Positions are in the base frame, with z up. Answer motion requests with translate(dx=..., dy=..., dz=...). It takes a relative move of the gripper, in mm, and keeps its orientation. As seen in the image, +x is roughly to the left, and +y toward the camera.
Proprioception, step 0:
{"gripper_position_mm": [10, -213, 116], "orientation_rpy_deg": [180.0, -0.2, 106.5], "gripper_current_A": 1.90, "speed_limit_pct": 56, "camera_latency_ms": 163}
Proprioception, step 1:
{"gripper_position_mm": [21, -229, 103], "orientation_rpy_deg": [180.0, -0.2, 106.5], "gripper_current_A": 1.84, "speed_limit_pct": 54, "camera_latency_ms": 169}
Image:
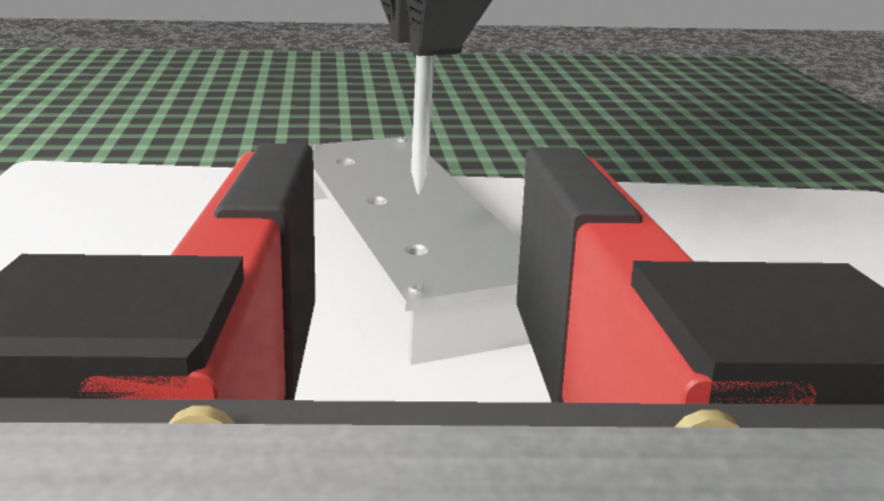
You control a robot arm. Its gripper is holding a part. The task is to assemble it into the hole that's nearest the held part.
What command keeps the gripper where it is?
translate(dx=0, dy=0, dz=0)
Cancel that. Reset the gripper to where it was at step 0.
translate(dx=-11, dy=16, dz=13)
